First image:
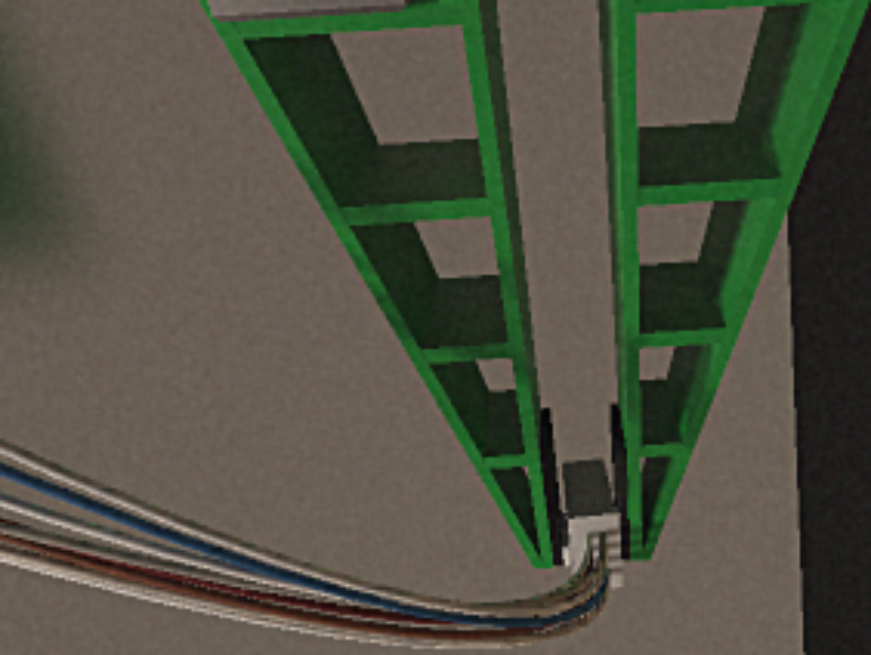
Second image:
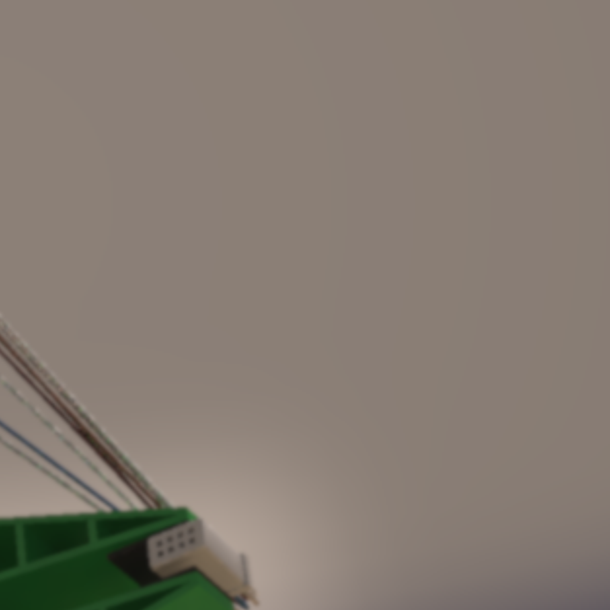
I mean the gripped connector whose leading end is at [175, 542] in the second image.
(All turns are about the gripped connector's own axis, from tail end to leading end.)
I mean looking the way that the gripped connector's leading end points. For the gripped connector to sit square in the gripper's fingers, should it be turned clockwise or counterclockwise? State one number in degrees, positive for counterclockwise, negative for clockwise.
0
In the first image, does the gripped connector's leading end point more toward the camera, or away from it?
Away
